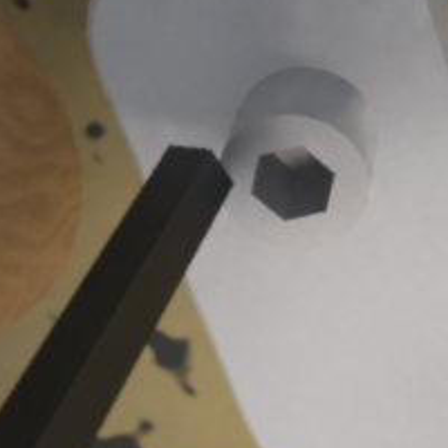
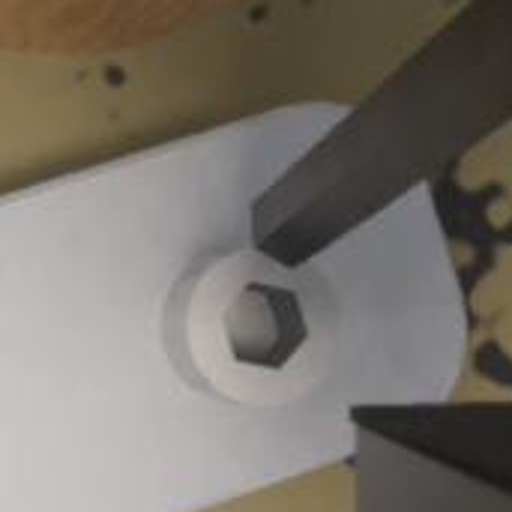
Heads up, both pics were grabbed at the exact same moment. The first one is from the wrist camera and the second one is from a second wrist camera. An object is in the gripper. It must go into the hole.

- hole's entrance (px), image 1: (292, 183)
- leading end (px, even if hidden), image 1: (194, 176)
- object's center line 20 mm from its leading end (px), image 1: (118, 303)
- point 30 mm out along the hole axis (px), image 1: (240, 375)
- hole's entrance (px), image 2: (264, 325)
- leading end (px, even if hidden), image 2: (288, 226)
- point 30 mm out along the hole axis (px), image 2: (375, 319)
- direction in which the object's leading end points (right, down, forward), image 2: [-0.16, 0.17, 0.97]
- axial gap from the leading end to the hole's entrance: 2.4 mm
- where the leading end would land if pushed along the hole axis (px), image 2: (280, 228)
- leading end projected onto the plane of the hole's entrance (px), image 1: (199, 164)

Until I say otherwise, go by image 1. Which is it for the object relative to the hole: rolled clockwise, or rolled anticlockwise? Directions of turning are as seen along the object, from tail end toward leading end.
clockwise

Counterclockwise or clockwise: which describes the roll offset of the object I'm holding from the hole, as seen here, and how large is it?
Clockwise, 17°.

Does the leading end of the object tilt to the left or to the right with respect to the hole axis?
right

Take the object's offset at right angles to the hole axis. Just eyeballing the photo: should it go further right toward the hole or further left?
It should go further right.

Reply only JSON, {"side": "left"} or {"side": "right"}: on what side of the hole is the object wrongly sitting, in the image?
{"side": "left"}

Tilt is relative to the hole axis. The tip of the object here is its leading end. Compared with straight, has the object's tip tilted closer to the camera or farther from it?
Closer to the camera.

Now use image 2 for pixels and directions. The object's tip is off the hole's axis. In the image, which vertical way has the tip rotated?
Down

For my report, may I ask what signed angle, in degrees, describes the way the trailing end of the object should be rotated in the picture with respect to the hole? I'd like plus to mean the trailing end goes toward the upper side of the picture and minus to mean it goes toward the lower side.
-7°
